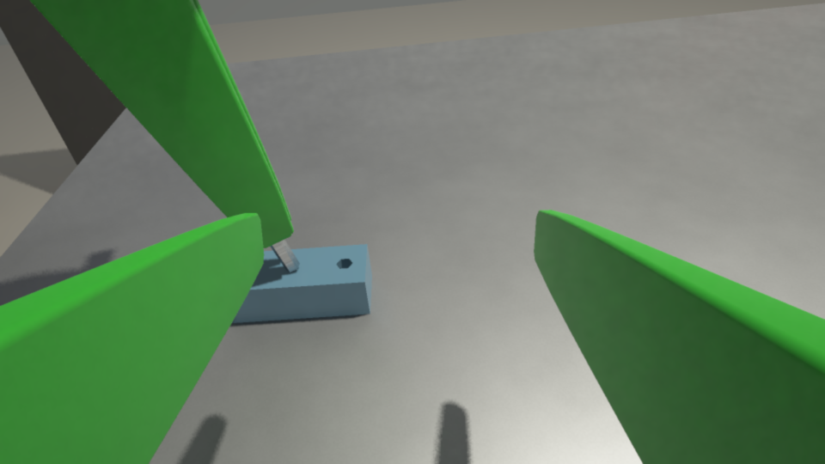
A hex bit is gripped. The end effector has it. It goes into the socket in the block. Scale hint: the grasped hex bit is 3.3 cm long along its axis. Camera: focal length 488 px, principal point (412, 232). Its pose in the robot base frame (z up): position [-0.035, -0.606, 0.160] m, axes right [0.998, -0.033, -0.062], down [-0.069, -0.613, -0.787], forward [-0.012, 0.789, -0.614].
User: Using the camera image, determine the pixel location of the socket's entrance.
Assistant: (344, 263)
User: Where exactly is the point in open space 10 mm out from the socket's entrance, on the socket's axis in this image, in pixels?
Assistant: (341, 246)
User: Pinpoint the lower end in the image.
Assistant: (293, 267)
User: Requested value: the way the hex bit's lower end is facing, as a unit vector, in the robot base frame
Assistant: [0.27, -0.02, -0.96]
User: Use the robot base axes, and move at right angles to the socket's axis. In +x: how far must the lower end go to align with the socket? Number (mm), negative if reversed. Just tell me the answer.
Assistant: 22
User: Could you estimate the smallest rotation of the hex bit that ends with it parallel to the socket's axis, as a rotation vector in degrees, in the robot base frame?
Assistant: [1, 15, 0]
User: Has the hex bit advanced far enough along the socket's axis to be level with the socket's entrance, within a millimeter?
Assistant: yes
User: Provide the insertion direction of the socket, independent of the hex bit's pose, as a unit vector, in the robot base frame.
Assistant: [0.00, 0.00, -1.00]
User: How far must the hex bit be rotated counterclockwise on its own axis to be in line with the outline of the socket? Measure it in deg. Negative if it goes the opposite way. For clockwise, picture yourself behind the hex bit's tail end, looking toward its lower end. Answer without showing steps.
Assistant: -17
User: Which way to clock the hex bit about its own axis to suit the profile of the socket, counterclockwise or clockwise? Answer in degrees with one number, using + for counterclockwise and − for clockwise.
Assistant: -17
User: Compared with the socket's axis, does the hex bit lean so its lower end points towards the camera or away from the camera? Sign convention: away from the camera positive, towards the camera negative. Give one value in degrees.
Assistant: -6
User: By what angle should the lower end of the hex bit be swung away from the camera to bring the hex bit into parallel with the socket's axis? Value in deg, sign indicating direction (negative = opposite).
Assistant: 6
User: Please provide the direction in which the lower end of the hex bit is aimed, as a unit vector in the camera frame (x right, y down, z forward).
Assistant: [0.32, 0.76, 0.57]
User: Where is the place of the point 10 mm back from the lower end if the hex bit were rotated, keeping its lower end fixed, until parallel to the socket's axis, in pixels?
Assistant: (288, 250)
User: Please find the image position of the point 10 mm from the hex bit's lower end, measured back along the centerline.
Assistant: (282, 250)
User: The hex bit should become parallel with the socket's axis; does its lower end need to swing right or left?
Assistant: left
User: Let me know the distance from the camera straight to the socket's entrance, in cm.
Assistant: 21.6 cm
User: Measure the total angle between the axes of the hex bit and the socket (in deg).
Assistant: 15 degrees
